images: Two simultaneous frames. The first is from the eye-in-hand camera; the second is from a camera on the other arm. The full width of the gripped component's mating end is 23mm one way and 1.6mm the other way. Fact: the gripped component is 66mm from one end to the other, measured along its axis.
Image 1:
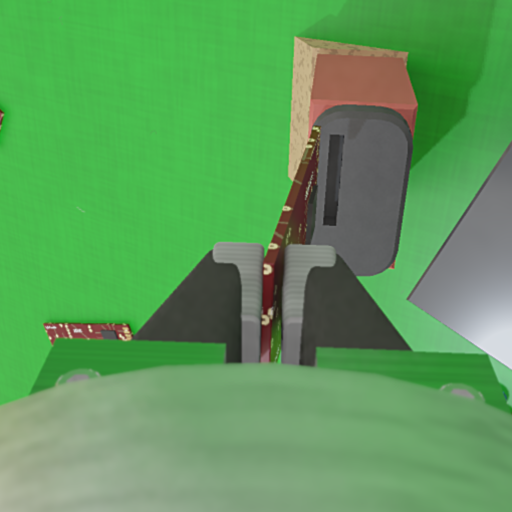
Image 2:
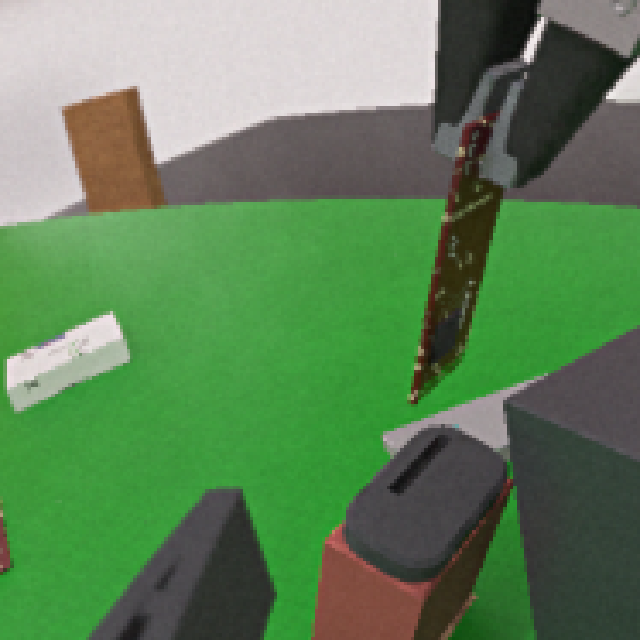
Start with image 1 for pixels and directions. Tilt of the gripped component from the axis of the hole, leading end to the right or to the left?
right
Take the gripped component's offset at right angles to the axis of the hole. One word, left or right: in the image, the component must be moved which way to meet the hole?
right
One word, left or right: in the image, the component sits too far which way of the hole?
left
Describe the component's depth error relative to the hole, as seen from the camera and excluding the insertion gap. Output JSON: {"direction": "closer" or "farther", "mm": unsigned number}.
{"direction": "closer", "mm": 9}
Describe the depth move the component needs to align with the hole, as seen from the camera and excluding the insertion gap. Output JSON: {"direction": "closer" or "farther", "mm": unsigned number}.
{"direction": "farther", "mm": 9}
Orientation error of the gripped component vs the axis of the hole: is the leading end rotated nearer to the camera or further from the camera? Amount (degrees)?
further, 1 degree
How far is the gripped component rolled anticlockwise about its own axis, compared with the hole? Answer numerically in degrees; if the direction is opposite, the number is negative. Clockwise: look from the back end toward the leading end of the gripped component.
0
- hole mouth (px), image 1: [333, 181]
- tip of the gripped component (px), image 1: [314, 174]
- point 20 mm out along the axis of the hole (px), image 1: [332, 214]
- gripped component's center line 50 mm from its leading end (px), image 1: [282, 279]
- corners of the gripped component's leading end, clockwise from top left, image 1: [314, 125], [321, 125], [314, 221], [307, 220]
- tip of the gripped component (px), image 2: [436, 381]
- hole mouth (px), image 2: [421, 462]
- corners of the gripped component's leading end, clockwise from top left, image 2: [408, 403], [457, 358], [463, 361], [414, 406]
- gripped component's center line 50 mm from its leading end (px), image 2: [479, 187]
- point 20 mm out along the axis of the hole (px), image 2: [437, 401]
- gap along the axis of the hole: 18 mm
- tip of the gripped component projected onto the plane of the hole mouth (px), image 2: [422, 434]
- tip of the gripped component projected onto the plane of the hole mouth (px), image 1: [316, 148]
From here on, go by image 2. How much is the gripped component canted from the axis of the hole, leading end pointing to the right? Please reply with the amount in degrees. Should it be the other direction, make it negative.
3
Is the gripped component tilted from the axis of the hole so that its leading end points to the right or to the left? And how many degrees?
right, 3 degrees
